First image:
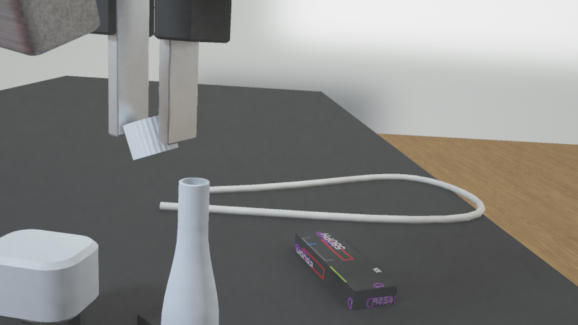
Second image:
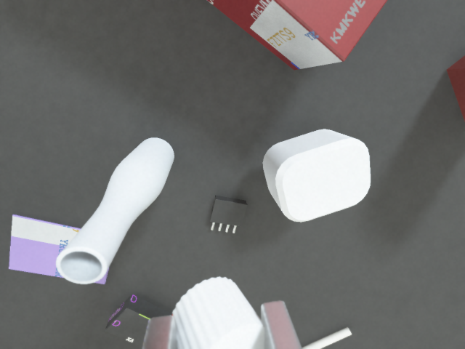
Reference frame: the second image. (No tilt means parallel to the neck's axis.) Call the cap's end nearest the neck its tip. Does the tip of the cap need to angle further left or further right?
Further right

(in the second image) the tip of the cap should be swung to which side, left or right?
right

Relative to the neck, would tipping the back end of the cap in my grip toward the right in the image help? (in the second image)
No

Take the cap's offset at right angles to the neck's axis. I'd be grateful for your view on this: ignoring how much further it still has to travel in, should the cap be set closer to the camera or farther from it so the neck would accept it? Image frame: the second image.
closer

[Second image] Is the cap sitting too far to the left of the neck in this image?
No

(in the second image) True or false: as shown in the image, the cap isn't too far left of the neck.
True

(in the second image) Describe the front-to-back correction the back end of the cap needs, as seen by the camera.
Leaning away from the camera

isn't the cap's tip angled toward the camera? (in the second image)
no
